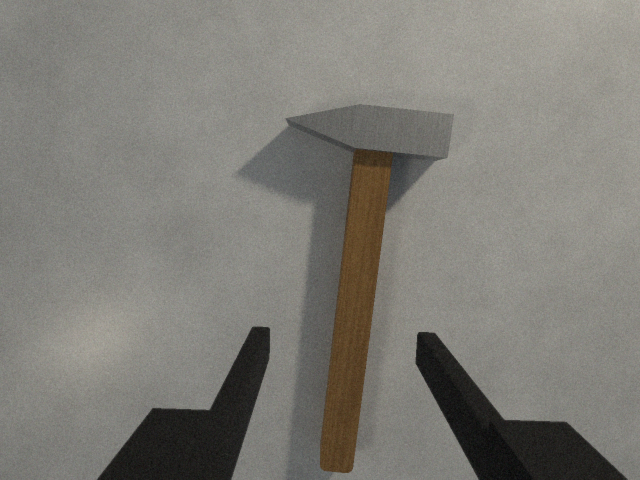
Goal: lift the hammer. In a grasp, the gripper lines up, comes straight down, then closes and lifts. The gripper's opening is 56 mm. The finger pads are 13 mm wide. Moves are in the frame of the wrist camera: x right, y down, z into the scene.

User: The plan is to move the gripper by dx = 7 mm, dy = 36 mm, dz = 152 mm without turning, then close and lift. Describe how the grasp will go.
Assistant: It swings in the fingers, since they grip too far from its center of mass.
